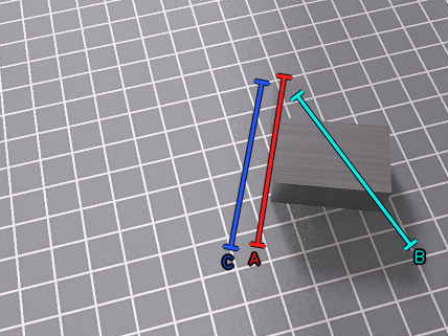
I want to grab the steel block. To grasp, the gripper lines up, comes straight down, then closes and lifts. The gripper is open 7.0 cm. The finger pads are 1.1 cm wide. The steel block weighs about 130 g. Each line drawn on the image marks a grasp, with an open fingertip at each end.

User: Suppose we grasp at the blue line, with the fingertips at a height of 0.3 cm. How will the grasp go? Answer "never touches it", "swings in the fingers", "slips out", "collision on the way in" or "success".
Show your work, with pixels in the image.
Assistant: Open fingertips: [230, 247] and [261, 82]
Way in: clear.
Between the pads: nothing. They close 0.3 cm to the side of it.
Answer: never touches it
